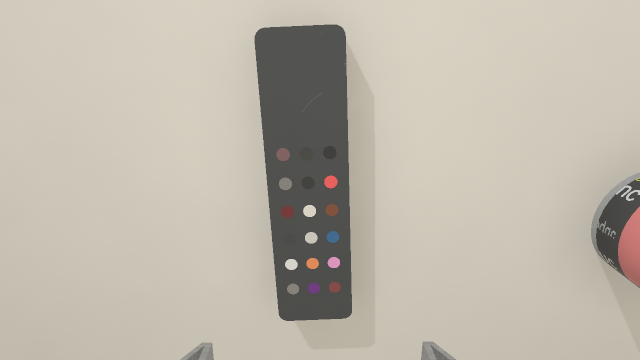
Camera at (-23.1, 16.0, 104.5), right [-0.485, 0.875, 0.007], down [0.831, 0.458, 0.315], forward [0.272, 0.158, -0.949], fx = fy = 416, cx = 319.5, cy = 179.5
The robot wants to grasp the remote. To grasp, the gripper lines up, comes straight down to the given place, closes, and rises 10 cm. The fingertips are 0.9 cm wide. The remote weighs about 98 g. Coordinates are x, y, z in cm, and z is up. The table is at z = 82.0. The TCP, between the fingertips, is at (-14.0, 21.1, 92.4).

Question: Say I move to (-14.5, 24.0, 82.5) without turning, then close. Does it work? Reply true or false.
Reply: false

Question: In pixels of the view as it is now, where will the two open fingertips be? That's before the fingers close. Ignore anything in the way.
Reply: (302, 246) and (428, 246)

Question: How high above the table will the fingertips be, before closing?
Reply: 0.5 cm
